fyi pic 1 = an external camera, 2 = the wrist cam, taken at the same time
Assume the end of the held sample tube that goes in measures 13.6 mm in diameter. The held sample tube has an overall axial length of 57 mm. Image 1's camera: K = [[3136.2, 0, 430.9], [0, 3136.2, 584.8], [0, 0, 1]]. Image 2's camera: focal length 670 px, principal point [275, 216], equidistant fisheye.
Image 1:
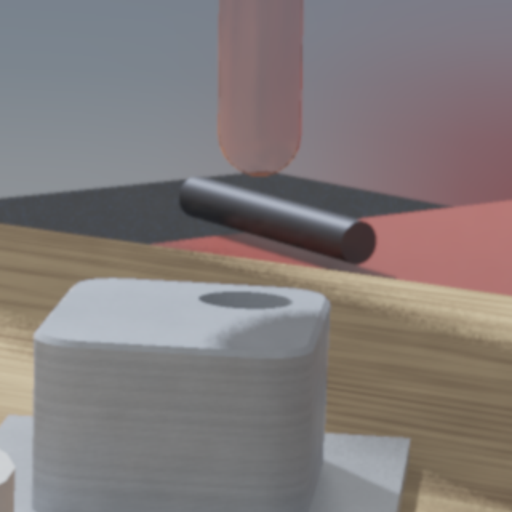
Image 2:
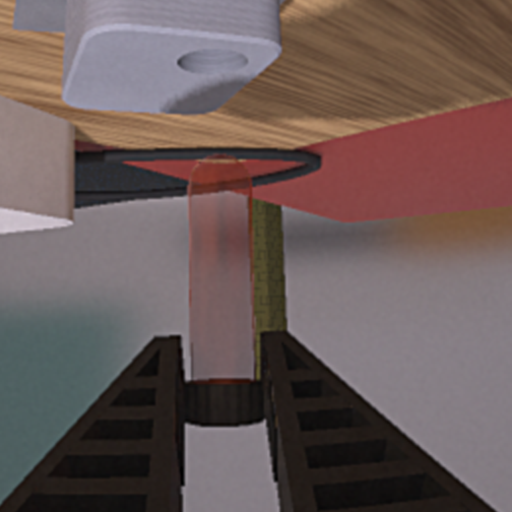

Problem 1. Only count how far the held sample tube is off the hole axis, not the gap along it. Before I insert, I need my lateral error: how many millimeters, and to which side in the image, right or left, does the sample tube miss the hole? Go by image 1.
1.5 mm, right
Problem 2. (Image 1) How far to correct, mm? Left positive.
1.5 mm
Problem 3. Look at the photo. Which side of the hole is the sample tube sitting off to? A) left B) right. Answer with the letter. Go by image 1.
B
